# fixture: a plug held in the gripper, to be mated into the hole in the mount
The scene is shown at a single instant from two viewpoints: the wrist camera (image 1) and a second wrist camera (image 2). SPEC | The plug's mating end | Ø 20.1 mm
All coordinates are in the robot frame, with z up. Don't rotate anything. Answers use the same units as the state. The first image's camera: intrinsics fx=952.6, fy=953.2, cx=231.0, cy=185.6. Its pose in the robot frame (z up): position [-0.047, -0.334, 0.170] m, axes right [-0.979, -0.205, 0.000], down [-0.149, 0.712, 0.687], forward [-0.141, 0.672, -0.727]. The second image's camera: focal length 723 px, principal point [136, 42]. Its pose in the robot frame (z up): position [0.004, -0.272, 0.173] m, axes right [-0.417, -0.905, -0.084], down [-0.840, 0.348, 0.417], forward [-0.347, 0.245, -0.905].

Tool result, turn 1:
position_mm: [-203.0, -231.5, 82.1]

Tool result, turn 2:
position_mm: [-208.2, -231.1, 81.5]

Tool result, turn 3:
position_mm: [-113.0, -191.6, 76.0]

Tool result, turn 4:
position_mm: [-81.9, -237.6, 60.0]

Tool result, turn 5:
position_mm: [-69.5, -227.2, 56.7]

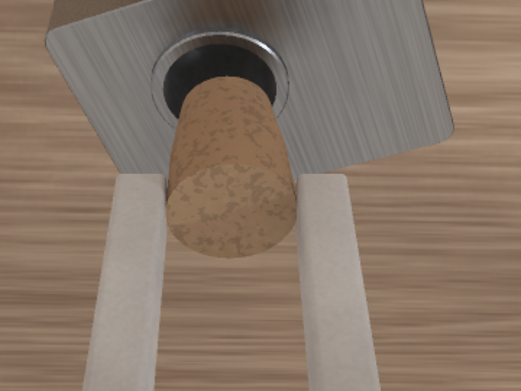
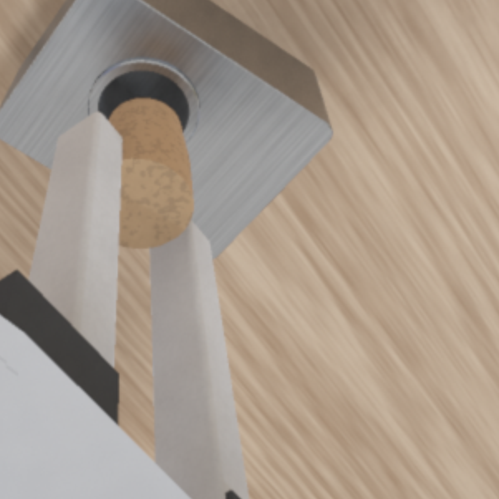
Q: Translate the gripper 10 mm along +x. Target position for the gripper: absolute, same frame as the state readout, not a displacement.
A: [-59.5, -227.2, 56.7]
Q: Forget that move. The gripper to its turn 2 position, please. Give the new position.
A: [-208.2, -231.1, 81.5]
